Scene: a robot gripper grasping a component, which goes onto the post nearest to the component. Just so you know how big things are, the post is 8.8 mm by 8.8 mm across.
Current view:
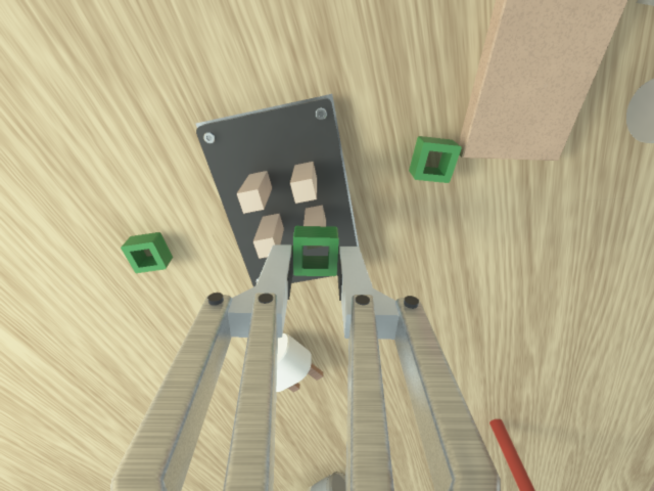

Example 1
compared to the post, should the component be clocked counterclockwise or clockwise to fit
counterclockwise
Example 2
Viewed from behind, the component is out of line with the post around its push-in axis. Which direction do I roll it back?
Counterclockwise
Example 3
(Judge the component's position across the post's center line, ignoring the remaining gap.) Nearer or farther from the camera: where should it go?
nearer
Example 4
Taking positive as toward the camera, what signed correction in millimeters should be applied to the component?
+2.0 mm
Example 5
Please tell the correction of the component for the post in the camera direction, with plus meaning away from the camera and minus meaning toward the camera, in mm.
-2.0 mm
